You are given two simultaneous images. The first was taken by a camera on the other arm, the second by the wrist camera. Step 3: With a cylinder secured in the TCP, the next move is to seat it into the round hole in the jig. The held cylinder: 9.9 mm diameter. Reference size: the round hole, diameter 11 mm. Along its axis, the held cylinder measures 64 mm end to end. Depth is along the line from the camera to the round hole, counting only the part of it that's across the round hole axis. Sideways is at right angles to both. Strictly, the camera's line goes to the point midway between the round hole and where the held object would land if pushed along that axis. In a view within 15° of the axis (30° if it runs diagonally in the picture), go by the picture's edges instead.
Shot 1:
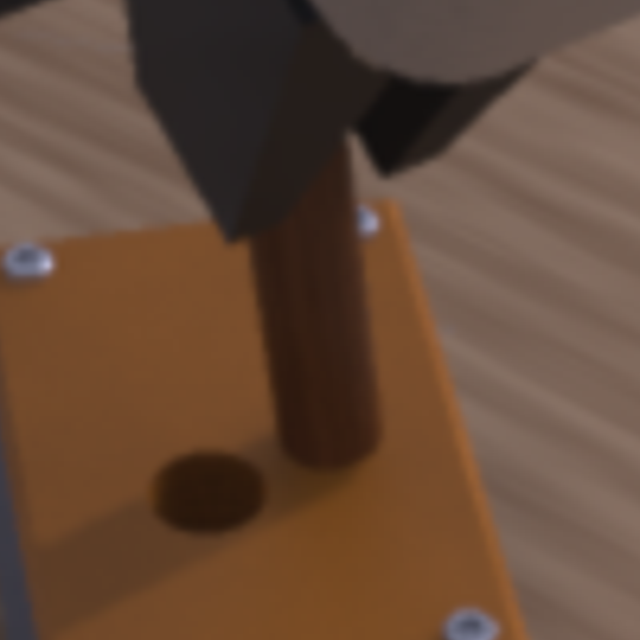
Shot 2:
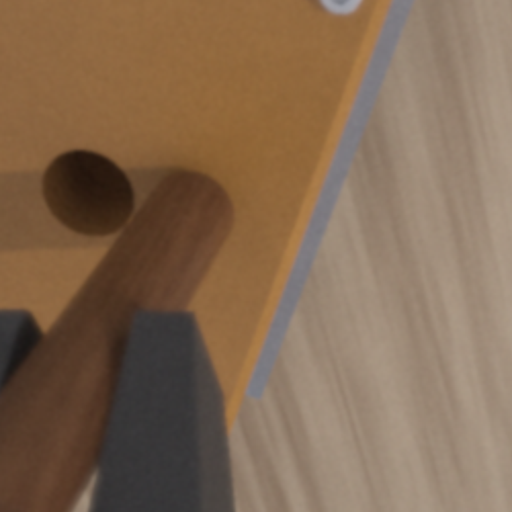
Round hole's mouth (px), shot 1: [207, 492]
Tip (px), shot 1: [330, 433]
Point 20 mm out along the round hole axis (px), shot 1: [186, 314]
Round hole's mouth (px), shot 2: [88, 194]
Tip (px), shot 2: [193, 211]
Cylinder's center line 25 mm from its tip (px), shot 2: [130, 306]
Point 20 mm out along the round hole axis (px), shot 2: [36, 269]
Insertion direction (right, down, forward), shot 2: [0.04, -0.57, 0.82]
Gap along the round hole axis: 0.2 cm
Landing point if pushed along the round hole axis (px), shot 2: [196, 205]
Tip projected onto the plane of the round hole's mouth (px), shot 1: [331, 447]
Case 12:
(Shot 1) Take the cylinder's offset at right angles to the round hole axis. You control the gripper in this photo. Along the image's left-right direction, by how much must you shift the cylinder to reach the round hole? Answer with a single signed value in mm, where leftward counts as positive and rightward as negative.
+12 mm
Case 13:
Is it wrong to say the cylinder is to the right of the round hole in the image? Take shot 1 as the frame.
No
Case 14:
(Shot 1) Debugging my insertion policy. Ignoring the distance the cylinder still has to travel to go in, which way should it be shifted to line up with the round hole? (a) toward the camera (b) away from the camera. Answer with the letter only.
a
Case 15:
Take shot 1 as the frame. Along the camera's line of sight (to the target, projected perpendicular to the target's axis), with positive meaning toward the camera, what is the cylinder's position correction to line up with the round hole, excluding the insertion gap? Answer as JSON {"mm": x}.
{"mm": 5}
